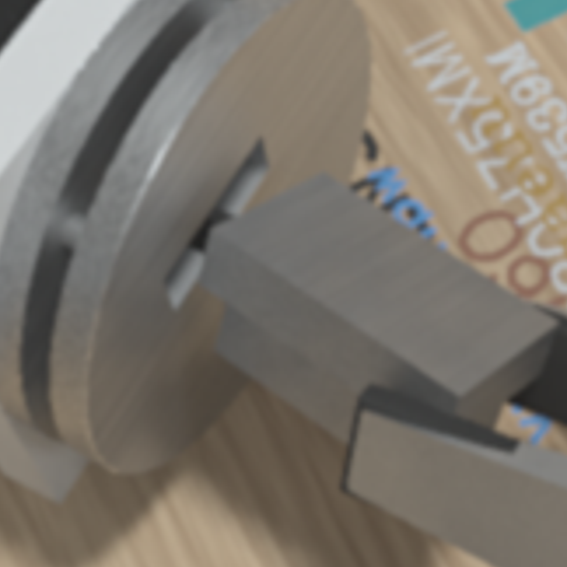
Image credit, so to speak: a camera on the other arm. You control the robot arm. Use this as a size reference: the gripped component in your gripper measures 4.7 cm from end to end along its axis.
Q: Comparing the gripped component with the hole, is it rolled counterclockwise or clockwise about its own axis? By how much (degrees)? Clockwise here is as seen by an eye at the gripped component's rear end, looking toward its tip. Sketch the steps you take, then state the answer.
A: Across its tip, its midline runs from (229, 340) to (269, 198)
Matched to the hole, that would run from (263, 311) to (234, 228)
So it's rolled about 34° clockwise
Answer: Clockwise, 34°
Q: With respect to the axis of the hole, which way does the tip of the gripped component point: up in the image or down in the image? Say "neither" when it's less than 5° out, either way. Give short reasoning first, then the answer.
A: Tip at (249, 271)
30 mm back along its center line: (394, 370)
If it were straight, that would be at (411, 348)
The difference has a component of 26.7 px down in the image
At about 6.55 px/mm, that's 26.7 / 6.55 = 4.1 mm
Its rear end leans asin(4.1 / 30) = 8° that way, so its tip points up in the image
Answer: Up
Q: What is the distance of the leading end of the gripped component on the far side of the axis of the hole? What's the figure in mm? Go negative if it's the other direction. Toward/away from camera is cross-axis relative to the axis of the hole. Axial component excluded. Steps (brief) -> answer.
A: Tip at (249, 271), hole at (227, 248)
Gap along the axis ≈ 5.3 mm
Pushed straight in, it lands at (221, 257)
Its miss has a component of 1.2 px towards the camera
Scale that way ≈ 2.23 px/mm
Offset = 1.2 / 2.23 = 0.5 mm
Answer: -0.5
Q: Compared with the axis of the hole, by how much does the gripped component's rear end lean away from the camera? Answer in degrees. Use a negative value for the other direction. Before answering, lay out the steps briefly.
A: If it were straight, the gripped component would be seen about 70° from end-on
It's seen about 65° from end-on
Its rear end leans 70 - 65 = 5° towards the camera, so its tip points away from the camera
Answer: -5
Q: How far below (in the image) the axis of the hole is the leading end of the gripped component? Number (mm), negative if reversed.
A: 1.8
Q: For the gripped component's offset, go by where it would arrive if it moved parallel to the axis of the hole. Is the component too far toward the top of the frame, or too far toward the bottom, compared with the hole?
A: Too far toward the bottom
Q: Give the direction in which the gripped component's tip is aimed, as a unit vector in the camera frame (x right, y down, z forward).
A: [-0.80, -0.45, 0.41]
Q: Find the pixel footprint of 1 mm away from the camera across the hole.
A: 2.2
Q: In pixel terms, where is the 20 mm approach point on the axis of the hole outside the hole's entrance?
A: (333, 298)
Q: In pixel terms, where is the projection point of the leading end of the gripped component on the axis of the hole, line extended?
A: (255, 261)
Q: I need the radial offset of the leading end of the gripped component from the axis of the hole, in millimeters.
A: 1.9 mm
